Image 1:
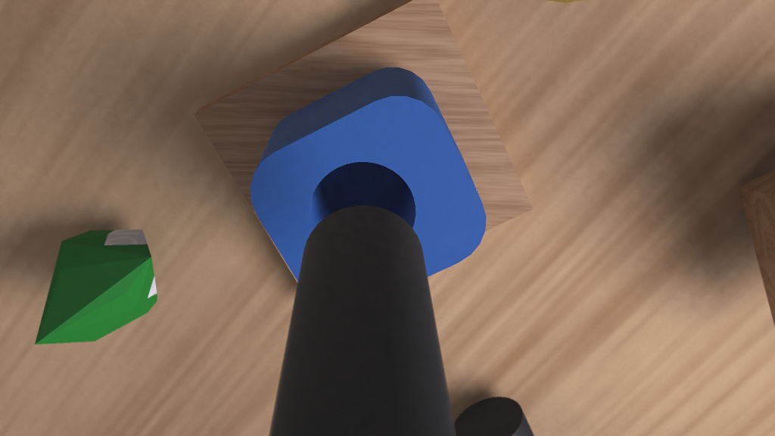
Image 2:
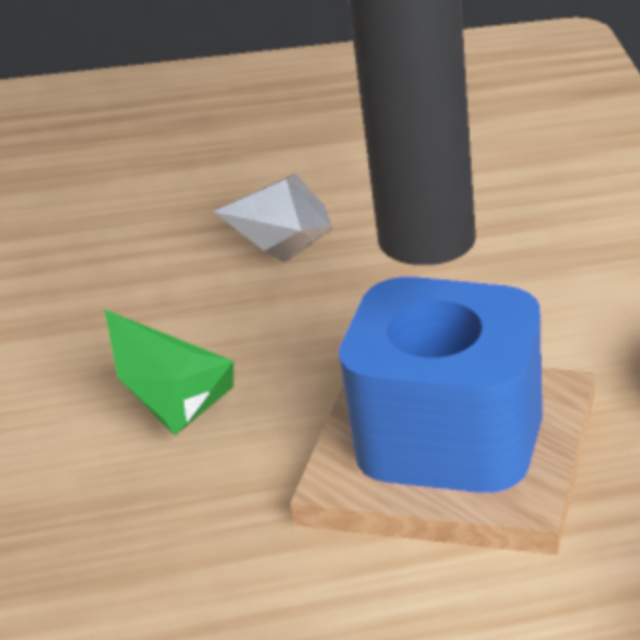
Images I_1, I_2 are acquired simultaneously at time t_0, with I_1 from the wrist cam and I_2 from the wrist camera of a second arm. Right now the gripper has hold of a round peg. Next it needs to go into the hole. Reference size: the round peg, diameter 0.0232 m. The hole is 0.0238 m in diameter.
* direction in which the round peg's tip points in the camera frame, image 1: [-0.03, -0.37, 0.93]
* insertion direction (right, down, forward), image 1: [-0.03, -0.37, 0.93]
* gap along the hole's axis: 26.4 mm

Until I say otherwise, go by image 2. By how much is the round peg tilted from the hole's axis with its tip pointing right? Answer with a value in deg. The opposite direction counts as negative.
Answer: 0
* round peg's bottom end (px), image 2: [427, 237]
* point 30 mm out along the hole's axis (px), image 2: [425, 224]
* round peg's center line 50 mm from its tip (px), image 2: [407, 32]

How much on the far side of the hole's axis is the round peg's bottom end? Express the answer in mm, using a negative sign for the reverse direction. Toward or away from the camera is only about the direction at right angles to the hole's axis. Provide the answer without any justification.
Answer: -0.1
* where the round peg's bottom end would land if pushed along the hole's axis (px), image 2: [435, 328]
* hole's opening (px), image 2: [434, 328]
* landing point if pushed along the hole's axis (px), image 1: [363, 212]
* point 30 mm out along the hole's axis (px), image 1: [362, 270]
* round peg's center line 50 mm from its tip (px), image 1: [362, 425]
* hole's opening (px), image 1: [362, 212]
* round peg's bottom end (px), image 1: [363, 261]

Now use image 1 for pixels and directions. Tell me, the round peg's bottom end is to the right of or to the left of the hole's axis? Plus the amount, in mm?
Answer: right, 0.2 mm
